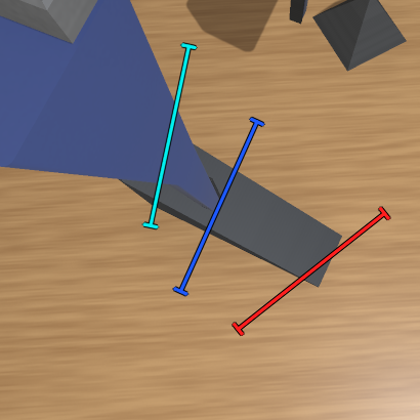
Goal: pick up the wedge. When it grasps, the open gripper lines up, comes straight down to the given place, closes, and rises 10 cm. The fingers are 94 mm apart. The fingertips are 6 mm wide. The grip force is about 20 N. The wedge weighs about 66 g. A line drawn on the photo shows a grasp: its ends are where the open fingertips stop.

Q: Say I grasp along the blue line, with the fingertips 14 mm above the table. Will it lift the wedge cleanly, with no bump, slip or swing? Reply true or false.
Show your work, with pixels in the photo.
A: Open fingertips: (180, 291) and (257, 121)
Way in: clear.
The fingers overlap it by 20 mm from their tips.
Width at the pads: 28 mm
Once gripped, the pads press on it head-on.
Weight: about 66 g
Center of mass: (218, 202), 1 mm horizontally from the middle of where it's gripped
The pads can hold that.
Answer: true
